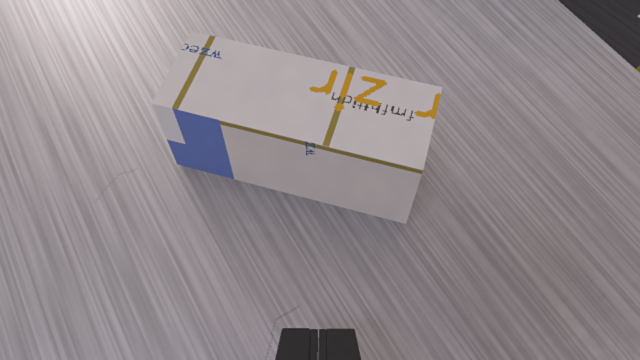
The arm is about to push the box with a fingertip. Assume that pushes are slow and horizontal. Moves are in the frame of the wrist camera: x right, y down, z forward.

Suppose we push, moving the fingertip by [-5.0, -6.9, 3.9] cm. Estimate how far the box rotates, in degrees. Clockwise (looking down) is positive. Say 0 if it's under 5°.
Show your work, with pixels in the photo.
The push goes from [318, 349] to [143, 66].
In the photo, it goes mostly up.
The center of mass is at [300, 128]. Projected to the push's height, it's at [299, 119].
The push's line passes left of the center of mass.
Pushing up, left of the center of mass, turns it clockwise.
Answer: 21

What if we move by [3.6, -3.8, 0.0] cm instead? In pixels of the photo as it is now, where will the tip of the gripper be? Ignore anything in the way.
[487, 173]

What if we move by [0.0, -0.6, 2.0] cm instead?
[318, 300]
